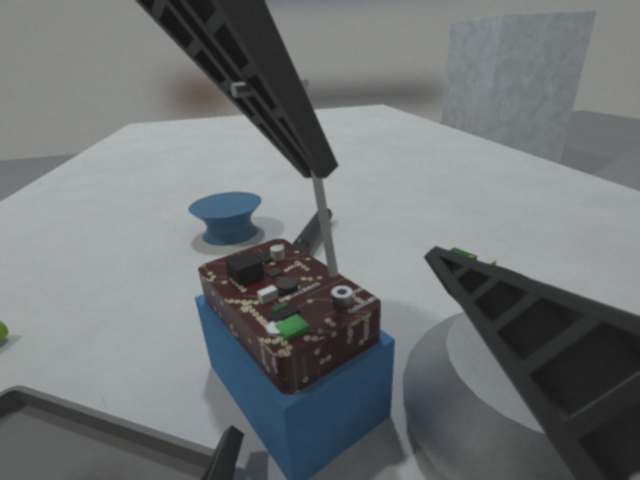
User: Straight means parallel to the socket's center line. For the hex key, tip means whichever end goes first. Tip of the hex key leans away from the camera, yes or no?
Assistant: No
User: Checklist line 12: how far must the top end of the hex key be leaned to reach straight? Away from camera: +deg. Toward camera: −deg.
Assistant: -11°
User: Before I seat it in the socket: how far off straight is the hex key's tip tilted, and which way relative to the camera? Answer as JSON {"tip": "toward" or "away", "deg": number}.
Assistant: {"tip": "toward", "deg": 11}
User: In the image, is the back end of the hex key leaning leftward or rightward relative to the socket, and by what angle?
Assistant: Leftward, 7°
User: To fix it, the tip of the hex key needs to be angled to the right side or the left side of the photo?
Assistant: It needs to be angled to the left side.
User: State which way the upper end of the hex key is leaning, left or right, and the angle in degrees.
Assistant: Left, 7 degrees
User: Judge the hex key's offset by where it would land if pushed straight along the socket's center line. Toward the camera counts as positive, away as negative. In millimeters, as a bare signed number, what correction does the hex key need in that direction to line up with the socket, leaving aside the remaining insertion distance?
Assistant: -1.6
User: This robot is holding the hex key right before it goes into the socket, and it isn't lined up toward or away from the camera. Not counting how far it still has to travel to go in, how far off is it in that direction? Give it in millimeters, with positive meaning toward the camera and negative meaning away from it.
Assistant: +1.6 mm
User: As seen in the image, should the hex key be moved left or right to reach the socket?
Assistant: Right
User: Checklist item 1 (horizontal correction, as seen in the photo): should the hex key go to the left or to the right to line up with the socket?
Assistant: Right
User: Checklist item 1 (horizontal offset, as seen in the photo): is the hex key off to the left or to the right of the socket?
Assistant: Left
